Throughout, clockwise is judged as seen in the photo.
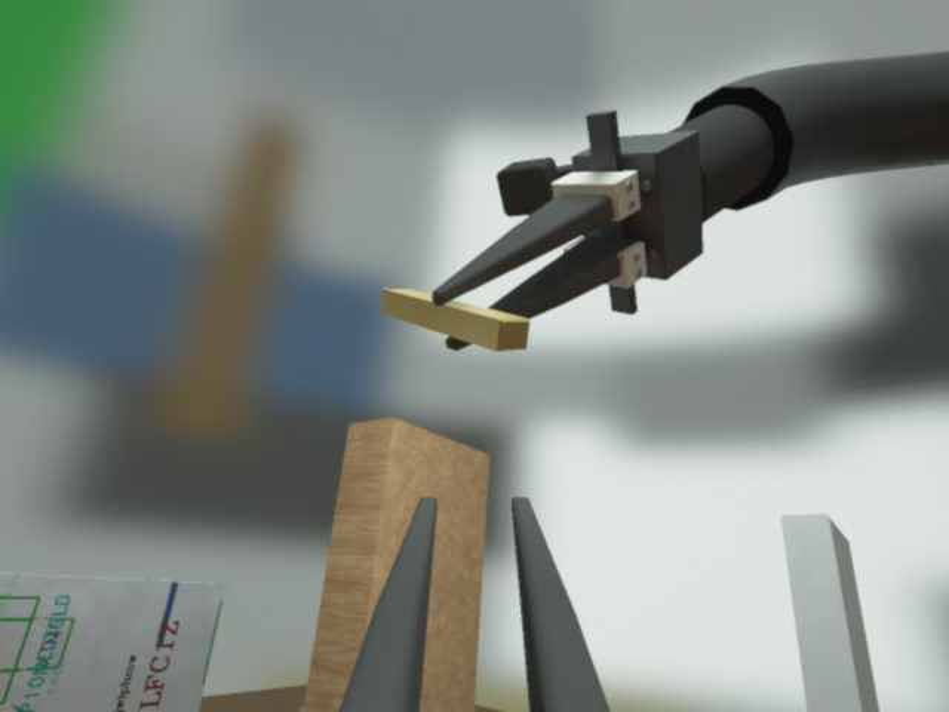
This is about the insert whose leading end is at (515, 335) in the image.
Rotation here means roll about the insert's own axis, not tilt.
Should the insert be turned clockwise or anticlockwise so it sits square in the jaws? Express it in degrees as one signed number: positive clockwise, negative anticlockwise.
-26
